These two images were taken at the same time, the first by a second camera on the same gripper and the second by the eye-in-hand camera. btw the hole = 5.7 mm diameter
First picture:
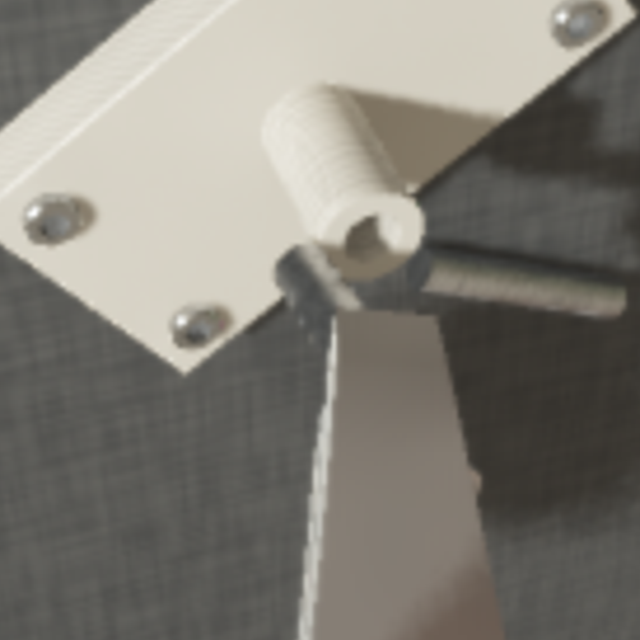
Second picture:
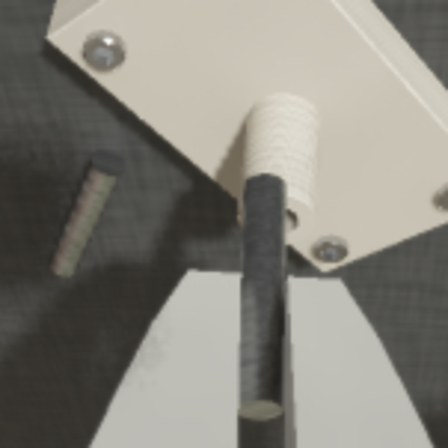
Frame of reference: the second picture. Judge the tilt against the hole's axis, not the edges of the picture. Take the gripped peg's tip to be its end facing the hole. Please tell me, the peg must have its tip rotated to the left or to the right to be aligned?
To the right.
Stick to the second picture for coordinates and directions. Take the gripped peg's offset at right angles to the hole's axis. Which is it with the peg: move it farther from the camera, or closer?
Move it farther from the camera, 7.0 mm.
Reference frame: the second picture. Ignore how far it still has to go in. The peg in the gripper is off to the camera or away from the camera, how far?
To the camera, 7.0 mm.
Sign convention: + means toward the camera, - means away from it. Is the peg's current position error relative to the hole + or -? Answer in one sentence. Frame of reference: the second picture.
The error is +.
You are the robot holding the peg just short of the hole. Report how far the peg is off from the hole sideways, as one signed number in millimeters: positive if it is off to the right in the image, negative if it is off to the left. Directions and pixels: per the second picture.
-1.7 mm
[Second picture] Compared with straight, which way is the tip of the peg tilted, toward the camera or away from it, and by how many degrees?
Toward the camera, 5°
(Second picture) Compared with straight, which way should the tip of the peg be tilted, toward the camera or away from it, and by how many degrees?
Away from the camera, 5°
